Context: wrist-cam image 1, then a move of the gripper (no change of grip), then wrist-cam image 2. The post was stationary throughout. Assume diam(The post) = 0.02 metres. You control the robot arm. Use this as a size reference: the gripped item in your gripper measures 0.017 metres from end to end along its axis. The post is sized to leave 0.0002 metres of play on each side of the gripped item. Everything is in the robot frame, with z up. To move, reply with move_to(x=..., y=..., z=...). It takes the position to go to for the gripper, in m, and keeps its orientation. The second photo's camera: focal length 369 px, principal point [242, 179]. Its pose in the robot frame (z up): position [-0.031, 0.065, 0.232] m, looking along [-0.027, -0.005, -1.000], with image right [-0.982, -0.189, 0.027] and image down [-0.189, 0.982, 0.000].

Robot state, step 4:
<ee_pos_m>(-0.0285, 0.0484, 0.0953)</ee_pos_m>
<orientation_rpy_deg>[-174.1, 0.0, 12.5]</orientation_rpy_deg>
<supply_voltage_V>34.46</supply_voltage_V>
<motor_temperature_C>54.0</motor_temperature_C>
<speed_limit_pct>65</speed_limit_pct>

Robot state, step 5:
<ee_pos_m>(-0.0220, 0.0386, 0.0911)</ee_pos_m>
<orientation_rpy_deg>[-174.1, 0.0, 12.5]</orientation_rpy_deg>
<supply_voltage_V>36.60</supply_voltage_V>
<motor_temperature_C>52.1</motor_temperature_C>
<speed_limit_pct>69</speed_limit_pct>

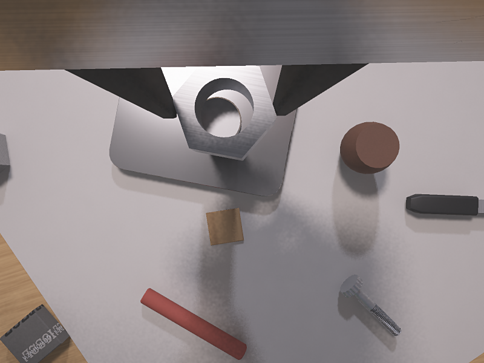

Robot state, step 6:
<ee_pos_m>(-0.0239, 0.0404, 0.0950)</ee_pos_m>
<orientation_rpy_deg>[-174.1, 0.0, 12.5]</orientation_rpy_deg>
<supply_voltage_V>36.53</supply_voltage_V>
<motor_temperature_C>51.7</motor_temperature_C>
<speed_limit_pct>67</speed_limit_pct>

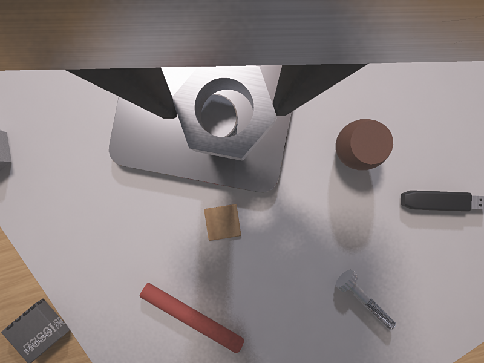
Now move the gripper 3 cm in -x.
move_to(x=-0.0539, y=0.0404, z=0.0950)

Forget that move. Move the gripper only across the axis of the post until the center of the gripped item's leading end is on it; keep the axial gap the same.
move_to(x=-0.0183, y=0.0407, z=0.0950)
